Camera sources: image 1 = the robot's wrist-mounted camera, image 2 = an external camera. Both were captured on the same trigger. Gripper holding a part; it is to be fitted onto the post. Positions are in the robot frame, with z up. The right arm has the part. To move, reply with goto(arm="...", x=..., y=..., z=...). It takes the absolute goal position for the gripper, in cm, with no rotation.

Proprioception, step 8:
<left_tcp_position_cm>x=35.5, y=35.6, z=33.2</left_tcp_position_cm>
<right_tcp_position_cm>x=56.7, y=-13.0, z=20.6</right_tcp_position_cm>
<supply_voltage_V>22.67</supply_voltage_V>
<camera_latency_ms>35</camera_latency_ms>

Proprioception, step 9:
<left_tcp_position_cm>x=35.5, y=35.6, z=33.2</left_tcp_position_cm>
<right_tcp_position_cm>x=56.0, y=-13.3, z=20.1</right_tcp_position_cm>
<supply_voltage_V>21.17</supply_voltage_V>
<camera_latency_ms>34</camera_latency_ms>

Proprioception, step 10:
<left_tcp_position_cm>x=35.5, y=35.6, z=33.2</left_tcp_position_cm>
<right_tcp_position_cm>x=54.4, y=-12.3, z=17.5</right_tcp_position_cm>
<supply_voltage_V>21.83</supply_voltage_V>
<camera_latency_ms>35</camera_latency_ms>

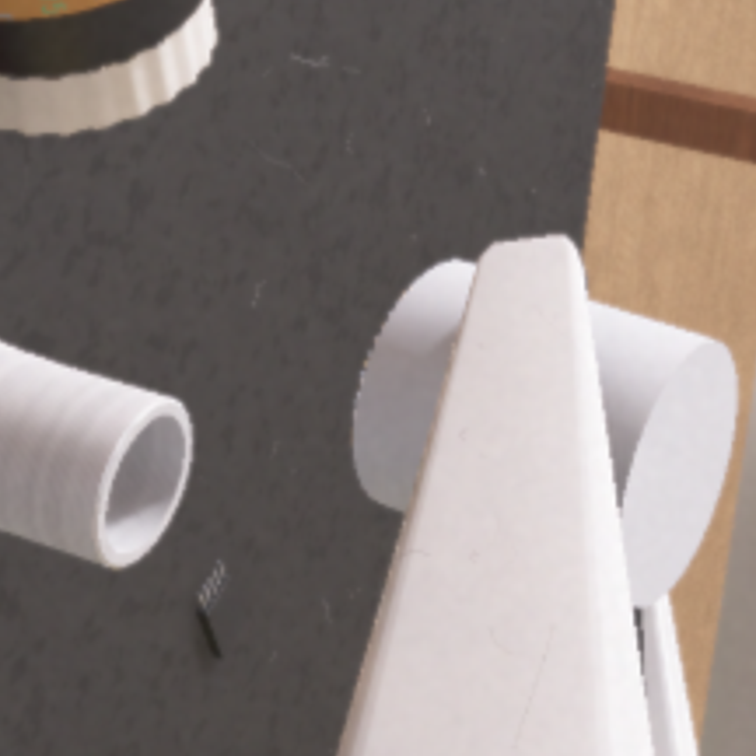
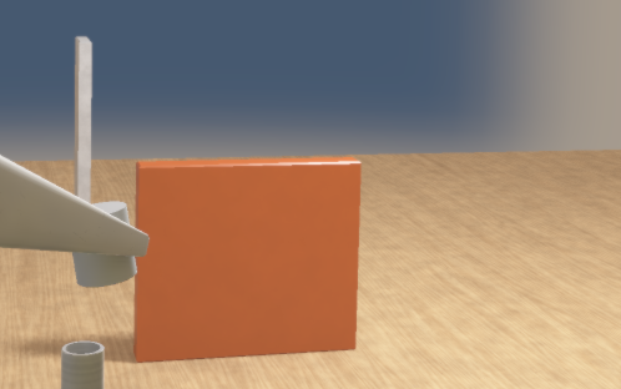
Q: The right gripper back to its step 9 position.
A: goto(arm="right", x=56.0, y=-13.3, z=20.1)
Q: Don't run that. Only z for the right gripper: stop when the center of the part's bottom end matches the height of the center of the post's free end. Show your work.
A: Now at x=54.4, y=-12.3, z=17.5
Move by x=0.0, y=0.0, z=-1.9
x: 54.4 + 0.0 = 54.4
y: -12.3 + 0.0 = -12.3
z: 17.5 - 1.9 = 15.6
Answer: goto(arm="right", x=54.4, y=-12.3, z=15.6)
